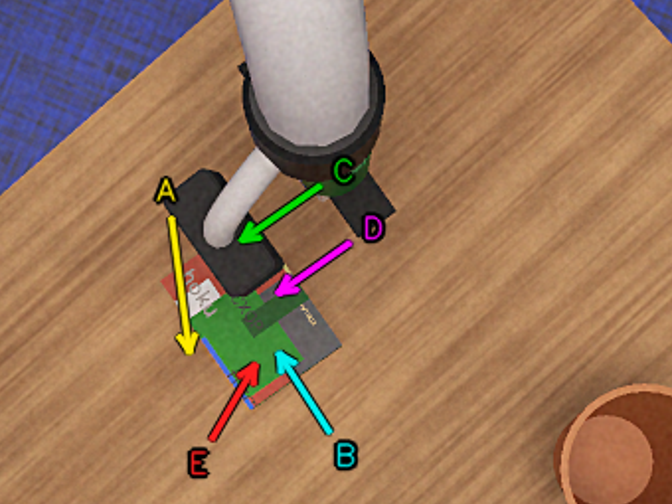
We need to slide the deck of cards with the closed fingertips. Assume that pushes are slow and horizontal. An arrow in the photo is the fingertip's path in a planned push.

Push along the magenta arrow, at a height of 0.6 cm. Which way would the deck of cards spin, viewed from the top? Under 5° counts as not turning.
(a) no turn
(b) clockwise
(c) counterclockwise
a
